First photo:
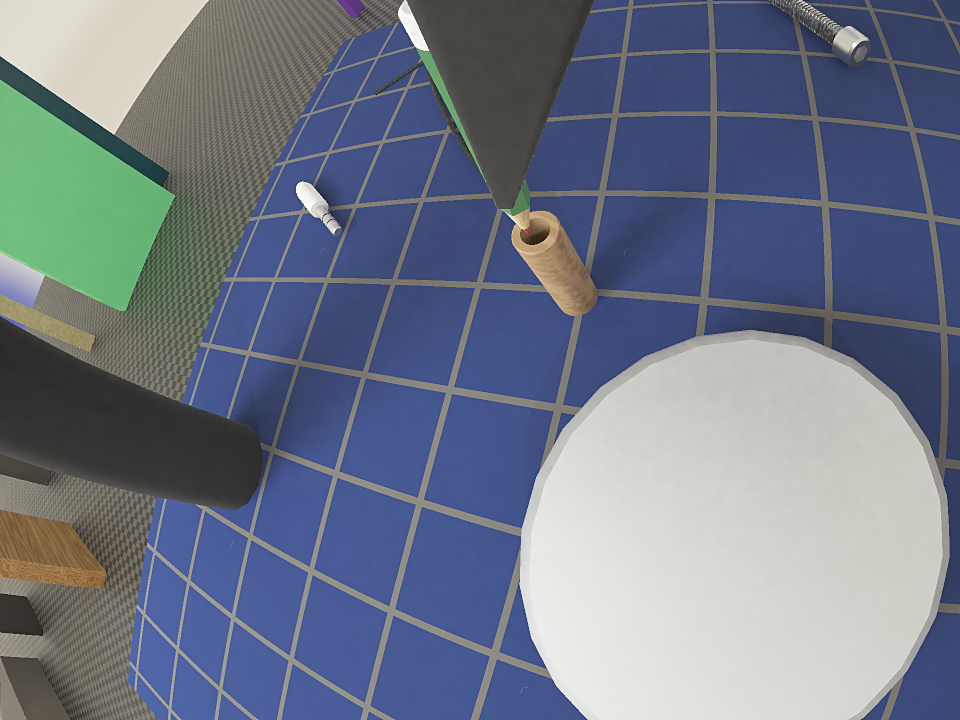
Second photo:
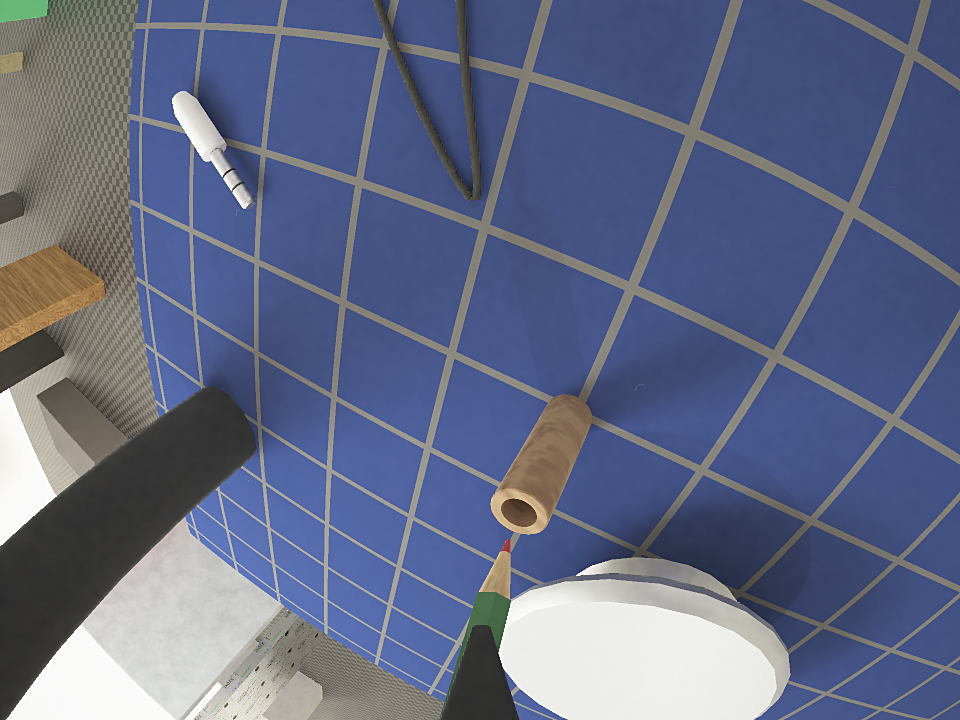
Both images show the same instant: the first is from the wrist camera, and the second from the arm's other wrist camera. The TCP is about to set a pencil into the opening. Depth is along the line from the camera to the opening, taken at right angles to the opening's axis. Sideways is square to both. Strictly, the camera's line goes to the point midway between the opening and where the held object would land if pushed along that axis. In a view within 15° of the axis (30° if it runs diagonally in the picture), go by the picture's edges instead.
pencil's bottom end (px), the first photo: (527, 232)
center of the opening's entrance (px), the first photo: (535, 231)
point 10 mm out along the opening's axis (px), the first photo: (523, 213)
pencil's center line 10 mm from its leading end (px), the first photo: (521, 216)
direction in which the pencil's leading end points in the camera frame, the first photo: [0.27, 0.22, 0.94]
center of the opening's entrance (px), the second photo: (518, 513)
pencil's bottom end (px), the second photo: (508, 539)
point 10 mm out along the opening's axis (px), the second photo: (504, 539)
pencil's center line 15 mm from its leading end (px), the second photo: (496, 587)
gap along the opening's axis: 6.3 mm
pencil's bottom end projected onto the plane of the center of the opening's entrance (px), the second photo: (517, 523)
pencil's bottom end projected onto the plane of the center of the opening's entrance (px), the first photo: (534, 242)

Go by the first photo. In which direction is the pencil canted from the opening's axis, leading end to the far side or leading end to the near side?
far side

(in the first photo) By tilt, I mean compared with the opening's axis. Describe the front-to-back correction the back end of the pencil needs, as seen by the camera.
Leaning away from the camera

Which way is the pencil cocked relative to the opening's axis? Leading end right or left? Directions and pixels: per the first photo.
left

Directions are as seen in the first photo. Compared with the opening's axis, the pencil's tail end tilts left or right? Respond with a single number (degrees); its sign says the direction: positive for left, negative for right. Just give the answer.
-6

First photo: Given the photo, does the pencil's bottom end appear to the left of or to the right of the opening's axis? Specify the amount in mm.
2.1 mm left

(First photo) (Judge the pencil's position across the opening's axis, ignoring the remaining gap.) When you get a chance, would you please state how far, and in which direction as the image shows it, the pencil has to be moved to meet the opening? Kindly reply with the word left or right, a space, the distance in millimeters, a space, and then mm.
right 2.1 mm

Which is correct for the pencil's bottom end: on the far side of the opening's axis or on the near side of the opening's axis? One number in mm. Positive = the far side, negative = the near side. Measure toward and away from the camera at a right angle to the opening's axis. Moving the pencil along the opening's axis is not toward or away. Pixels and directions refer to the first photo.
-3.8

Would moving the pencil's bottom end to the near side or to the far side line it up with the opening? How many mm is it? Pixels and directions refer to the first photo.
3.8 mm to the far side

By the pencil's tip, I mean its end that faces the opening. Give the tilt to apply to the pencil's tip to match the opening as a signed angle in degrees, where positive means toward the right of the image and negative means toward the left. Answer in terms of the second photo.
+11°

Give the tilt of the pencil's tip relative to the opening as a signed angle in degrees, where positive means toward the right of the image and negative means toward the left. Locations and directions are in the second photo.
-11°
